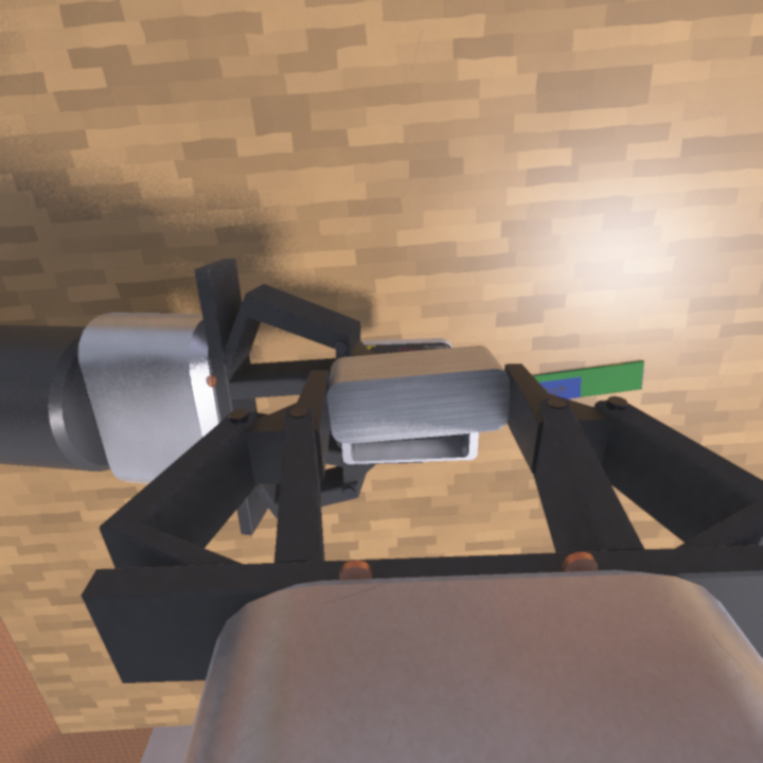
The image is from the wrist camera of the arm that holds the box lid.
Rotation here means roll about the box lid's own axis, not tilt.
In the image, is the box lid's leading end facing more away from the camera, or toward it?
Away
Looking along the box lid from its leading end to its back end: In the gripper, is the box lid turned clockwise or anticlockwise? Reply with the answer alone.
Clockwise
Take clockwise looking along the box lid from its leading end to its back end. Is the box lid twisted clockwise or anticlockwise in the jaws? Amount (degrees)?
Clockwise, 3.0 degrees
